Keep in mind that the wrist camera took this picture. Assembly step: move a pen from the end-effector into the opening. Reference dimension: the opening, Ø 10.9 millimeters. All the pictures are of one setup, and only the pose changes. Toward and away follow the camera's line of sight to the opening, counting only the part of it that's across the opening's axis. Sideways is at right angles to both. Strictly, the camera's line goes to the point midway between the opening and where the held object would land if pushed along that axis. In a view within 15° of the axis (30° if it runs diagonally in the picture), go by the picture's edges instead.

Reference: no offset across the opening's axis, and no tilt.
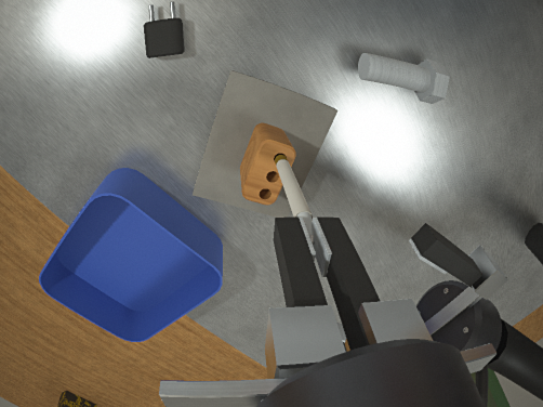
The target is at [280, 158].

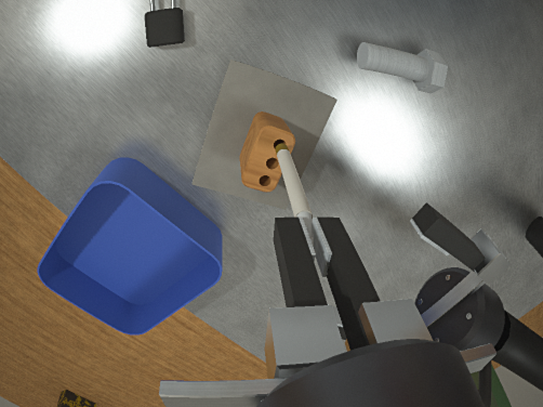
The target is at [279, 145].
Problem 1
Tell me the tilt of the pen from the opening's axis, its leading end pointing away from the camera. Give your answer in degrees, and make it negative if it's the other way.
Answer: -6
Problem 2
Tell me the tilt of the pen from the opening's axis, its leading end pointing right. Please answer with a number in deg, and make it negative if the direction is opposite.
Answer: 3
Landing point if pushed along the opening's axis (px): [279, 145]
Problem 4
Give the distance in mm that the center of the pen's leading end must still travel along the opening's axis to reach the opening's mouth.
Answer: Unclear at this size: about 3 to 30 mm. A closer look would help.

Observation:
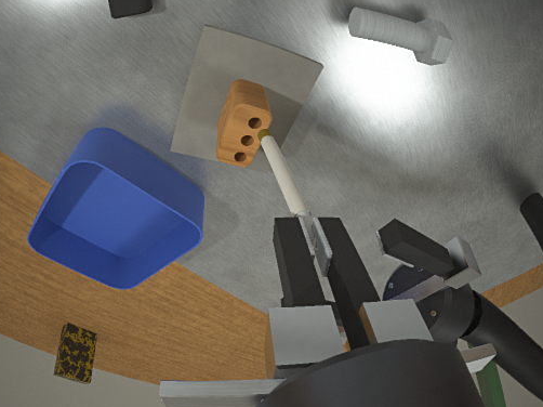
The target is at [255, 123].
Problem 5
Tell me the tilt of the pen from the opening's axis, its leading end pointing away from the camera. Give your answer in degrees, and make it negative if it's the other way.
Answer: -2
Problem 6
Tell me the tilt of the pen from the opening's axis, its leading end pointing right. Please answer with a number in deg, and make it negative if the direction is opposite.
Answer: -9
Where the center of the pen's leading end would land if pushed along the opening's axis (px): [262, 127]
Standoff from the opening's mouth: 9 mm

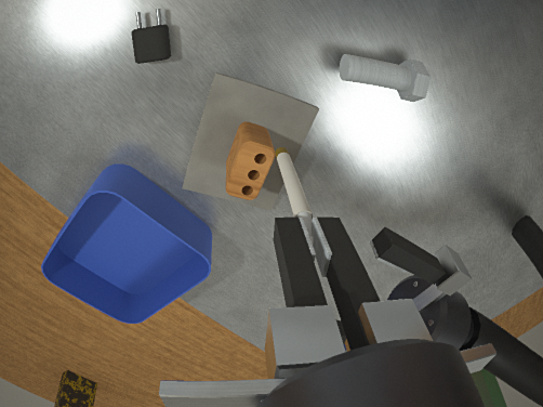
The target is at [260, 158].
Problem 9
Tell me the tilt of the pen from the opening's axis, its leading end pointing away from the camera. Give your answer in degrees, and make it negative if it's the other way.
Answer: 0
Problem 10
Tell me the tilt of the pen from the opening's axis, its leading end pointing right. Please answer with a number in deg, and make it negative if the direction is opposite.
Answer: 0
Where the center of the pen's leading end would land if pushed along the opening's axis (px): [277, 142]
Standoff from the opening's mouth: 21 mm

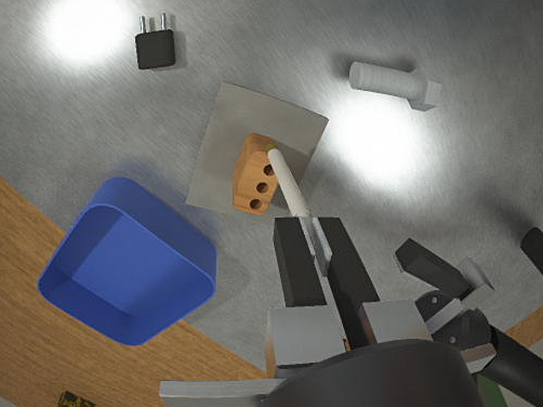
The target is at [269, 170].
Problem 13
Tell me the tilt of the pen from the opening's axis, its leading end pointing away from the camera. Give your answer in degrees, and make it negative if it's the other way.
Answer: -8
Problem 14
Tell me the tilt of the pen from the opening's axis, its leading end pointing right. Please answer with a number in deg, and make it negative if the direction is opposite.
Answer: -3
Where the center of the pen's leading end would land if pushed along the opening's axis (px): [270, 147]
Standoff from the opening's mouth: 3 mm

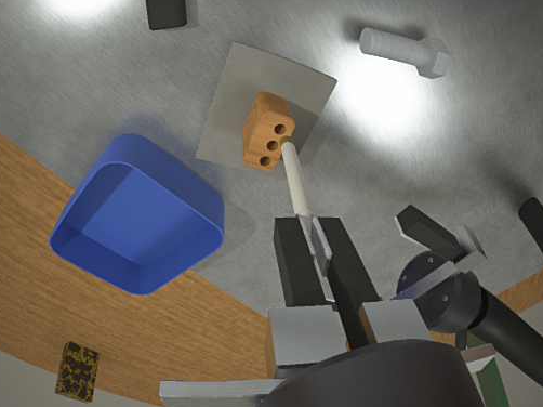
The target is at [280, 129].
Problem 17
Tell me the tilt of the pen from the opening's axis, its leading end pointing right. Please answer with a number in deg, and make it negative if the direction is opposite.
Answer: 2
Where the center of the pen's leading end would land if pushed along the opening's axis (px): [281, 125]
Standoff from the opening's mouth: 28 mm

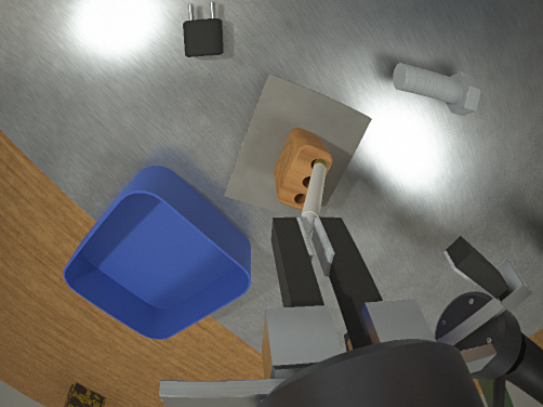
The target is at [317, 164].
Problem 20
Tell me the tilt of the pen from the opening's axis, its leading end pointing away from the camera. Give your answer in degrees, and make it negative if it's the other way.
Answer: 8
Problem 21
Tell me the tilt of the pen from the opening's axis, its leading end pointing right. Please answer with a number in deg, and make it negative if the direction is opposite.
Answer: 13
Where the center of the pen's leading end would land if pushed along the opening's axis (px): [319, 162]
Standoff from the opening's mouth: 3 mm
